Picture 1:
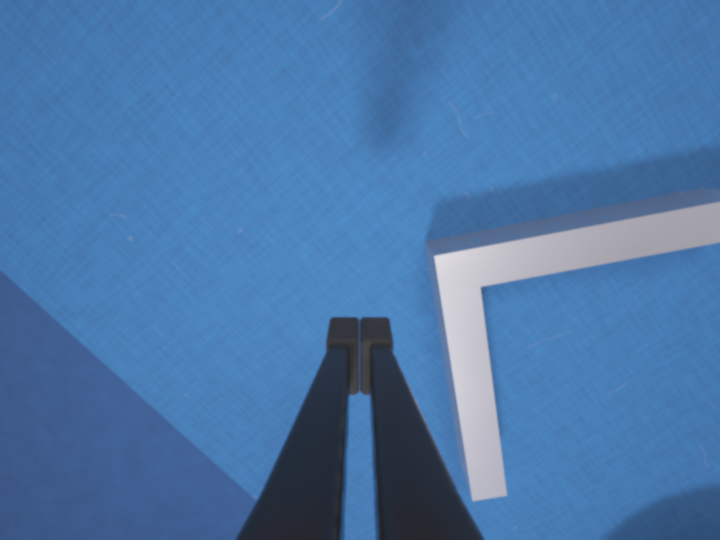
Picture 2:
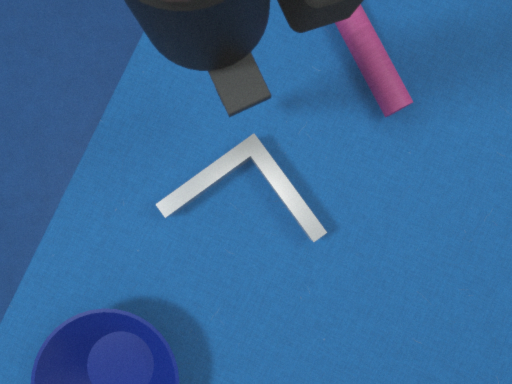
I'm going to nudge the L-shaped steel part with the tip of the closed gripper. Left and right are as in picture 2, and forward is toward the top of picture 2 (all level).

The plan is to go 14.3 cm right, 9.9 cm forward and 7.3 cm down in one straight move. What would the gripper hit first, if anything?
The plastic rod
